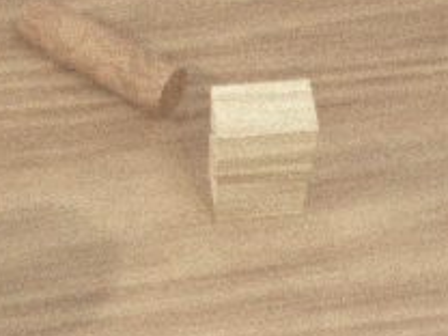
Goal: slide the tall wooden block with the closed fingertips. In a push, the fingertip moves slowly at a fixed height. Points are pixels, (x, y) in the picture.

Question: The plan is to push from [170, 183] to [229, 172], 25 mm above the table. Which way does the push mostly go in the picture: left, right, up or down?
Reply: right

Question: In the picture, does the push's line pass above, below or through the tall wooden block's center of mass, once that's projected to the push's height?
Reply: Through it

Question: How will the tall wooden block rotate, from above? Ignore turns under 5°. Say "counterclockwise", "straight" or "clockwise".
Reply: straight
